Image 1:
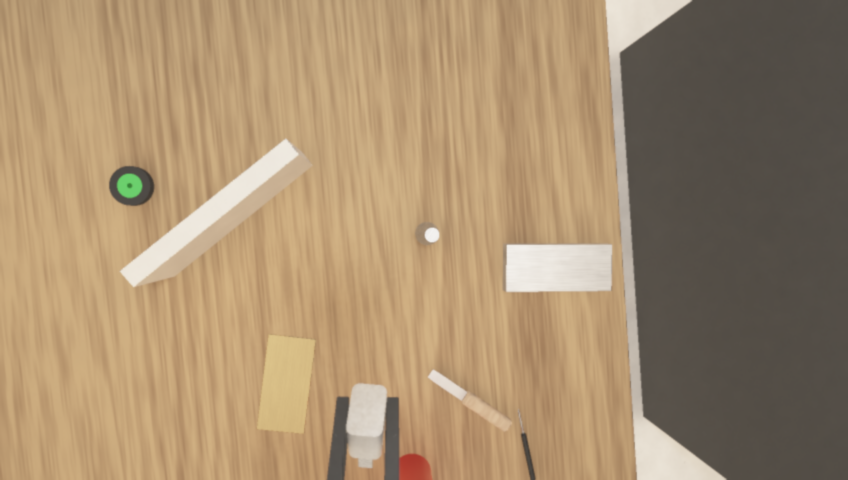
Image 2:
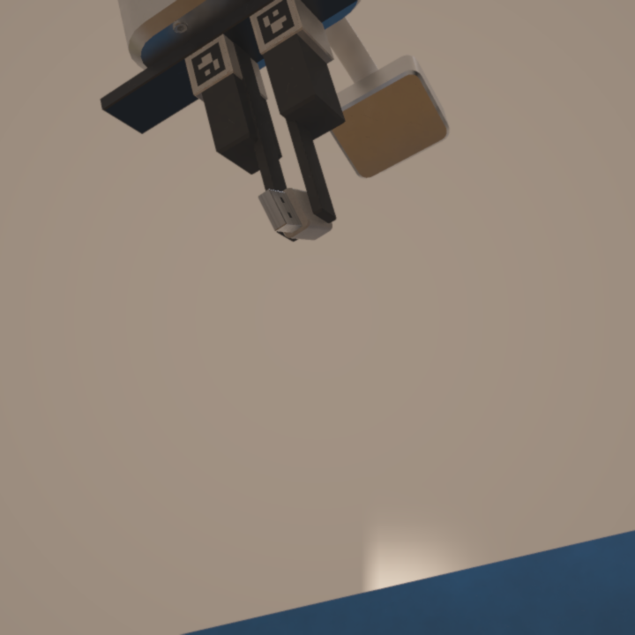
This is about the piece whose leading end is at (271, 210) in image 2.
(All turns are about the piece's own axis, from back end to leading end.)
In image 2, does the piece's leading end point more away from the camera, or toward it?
toward
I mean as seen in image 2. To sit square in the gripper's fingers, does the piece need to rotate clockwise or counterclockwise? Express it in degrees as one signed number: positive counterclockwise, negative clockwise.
-5
